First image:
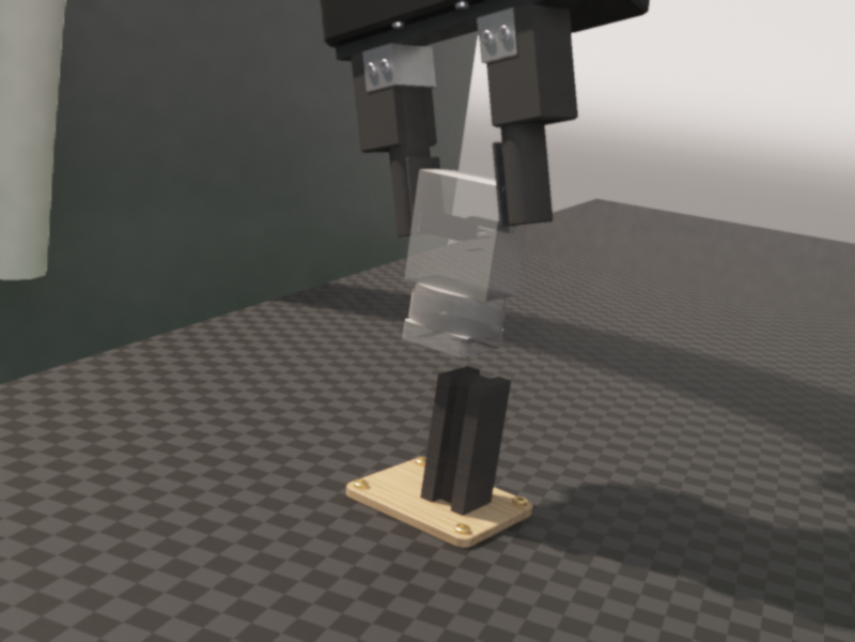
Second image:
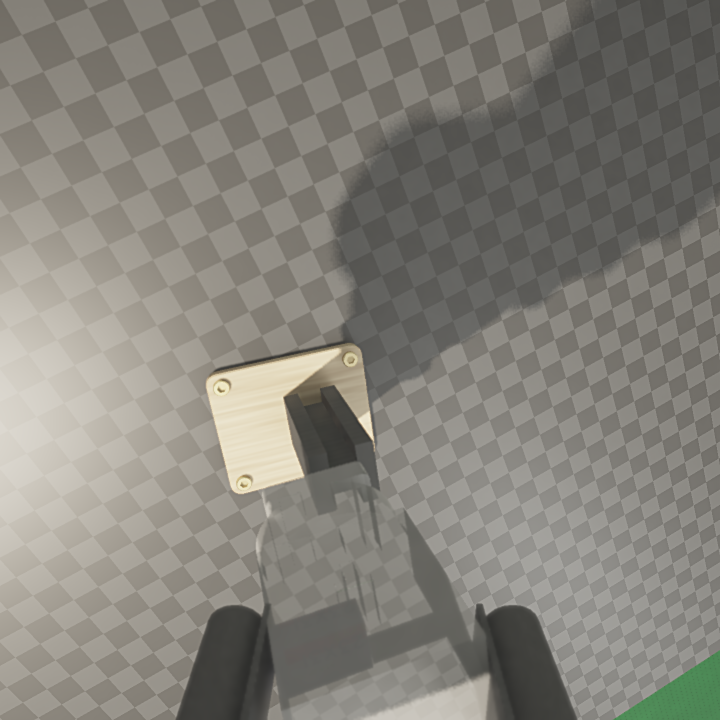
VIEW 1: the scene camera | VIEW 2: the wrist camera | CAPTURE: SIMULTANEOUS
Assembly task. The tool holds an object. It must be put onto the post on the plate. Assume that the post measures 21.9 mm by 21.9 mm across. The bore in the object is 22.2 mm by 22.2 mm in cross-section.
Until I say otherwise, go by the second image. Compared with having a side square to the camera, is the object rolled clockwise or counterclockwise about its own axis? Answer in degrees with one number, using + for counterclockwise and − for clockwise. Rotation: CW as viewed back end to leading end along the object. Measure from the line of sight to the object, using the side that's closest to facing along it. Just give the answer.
-7

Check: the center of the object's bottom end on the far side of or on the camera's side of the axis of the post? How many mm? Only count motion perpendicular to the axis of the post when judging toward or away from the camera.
far side, 0.9 mm

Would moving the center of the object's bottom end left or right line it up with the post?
right

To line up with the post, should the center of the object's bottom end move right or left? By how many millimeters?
right, 11.9 mm

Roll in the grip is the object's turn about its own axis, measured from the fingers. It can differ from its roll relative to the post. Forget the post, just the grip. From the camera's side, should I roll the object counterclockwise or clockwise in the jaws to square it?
clockwise

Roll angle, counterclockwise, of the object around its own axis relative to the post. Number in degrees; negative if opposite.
+1
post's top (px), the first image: [475, 377]
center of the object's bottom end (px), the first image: [451, 343]
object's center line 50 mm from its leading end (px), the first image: [469, 223]
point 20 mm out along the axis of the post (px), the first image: [482, 330]
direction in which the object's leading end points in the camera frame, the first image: [-0.14, 0.96, 0.23]
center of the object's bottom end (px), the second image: [320, 516]
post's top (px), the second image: [345, 478]
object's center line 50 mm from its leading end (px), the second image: [368, 642]
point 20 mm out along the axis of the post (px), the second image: [362, 511]
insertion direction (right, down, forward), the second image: [-0.27, -0.29, 0.92]
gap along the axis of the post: 11.7 mm
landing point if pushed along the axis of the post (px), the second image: [313, 496]
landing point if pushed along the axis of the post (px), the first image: [447, 370]

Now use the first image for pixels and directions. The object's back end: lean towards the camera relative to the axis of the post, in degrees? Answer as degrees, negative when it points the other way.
0
